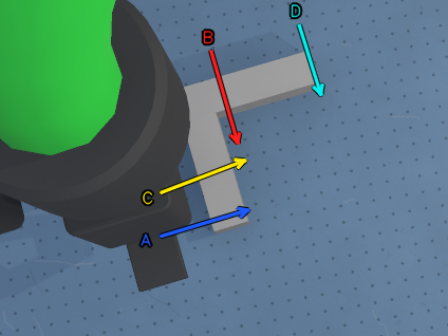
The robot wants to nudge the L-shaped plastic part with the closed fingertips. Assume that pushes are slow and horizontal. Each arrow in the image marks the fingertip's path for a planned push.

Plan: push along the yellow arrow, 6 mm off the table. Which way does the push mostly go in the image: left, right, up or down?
right

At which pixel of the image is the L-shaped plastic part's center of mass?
[233, 126]

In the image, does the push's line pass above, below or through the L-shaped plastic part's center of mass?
Below it

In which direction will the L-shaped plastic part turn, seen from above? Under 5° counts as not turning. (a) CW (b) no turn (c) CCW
c
